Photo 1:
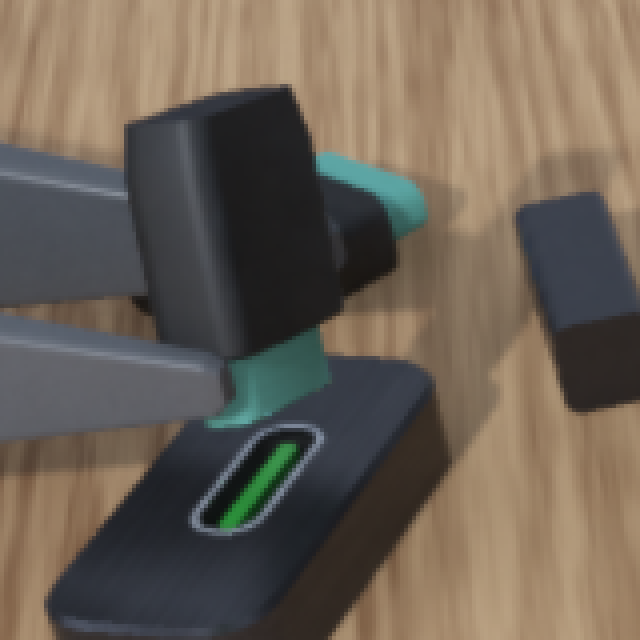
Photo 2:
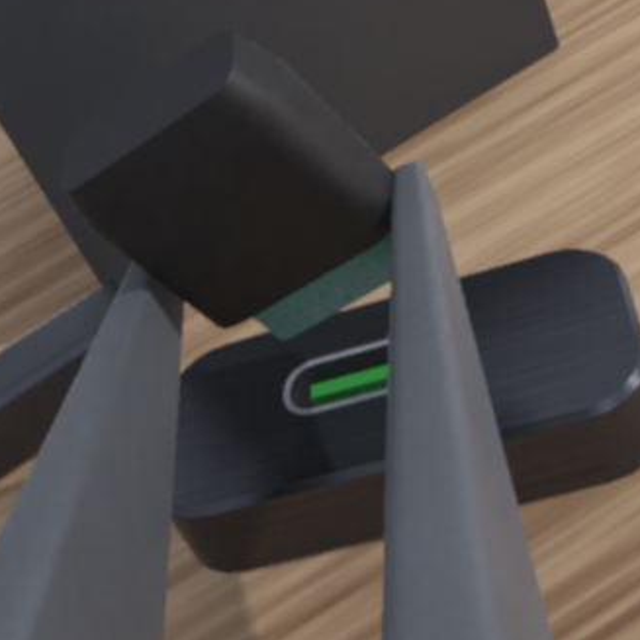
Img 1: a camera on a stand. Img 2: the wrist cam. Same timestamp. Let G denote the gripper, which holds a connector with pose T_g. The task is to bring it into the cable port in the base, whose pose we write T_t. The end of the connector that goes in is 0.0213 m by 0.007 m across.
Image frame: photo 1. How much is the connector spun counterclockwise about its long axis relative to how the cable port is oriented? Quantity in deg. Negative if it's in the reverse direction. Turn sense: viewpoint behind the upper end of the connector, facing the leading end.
0

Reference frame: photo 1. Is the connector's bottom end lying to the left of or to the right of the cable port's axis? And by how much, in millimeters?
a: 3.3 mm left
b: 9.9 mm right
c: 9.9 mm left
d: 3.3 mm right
d

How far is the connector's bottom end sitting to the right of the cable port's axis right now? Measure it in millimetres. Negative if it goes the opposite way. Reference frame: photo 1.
+3.3

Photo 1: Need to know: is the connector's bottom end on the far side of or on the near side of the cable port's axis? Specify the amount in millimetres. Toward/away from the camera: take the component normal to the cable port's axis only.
2.1 mm to the near side

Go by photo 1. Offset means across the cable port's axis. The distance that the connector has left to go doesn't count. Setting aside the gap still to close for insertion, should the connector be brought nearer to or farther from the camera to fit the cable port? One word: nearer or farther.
farther

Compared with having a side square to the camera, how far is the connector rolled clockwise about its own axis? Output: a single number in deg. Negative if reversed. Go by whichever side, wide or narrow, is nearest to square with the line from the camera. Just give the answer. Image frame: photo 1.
+30

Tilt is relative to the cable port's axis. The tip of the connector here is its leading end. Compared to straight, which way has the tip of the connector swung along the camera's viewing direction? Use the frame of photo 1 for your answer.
Toward the camera

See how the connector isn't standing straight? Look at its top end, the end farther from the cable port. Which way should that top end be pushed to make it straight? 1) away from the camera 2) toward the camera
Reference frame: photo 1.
2

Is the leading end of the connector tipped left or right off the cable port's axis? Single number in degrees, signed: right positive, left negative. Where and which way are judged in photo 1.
-3

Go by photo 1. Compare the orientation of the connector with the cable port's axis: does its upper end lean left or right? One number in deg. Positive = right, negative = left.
+3
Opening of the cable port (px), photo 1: (258, 478)
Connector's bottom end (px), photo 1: (269, 403)
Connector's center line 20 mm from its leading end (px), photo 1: (234, 227)
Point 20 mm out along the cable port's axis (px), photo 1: (218, 325)
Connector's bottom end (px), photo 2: (346, 285)
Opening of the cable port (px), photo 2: (375, 369)
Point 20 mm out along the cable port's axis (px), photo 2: (313, 243)
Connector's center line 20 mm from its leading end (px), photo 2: (233, 187)
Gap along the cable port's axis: 10.1 mm
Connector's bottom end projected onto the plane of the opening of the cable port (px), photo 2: (375, 346)
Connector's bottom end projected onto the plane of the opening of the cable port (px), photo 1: (288, 480)
